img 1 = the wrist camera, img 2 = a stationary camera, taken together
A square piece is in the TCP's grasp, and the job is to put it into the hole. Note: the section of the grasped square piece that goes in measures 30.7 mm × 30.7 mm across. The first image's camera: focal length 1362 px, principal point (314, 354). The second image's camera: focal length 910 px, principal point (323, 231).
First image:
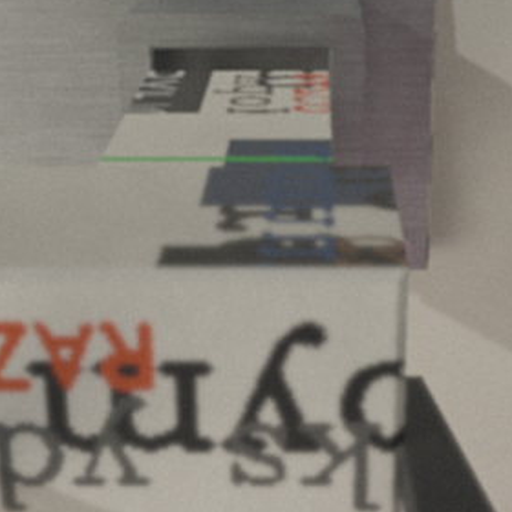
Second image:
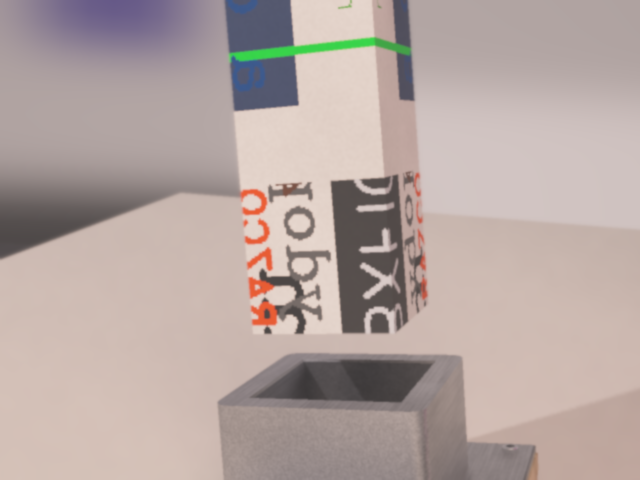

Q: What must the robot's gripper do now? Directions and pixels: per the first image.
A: It's lined up and straight, so push it straight in.
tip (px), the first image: (240, 158)
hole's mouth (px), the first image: (242, 137)
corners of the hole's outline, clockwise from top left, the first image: (151, 49), (330, 49), (329, 219), (160, 219)
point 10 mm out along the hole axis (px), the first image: (240, 151)
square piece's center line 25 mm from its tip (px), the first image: (232, 200)
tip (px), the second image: (344, 318)
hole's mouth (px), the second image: (346, 378)
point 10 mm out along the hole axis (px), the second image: (343, 333)
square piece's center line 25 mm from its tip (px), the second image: (336, 204)
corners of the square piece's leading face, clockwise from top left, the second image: (253, 334), (303, 305), (428, 303), (395, 333)
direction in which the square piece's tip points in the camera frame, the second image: [0.08, 0.99, 0.10]
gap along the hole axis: 13.5 mm
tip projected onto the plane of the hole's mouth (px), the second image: (348, 378)
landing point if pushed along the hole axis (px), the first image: (243, 139)

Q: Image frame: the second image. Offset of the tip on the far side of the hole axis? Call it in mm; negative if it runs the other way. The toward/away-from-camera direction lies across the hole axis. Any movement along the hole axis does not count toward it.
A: 0.0
